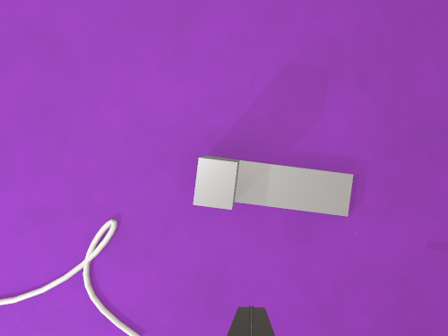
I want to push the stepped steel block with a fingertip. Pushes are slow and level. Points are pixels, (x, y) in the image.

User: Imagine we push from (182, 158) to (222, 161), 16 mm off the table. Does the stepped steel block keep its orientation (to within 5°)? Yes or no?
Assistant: No
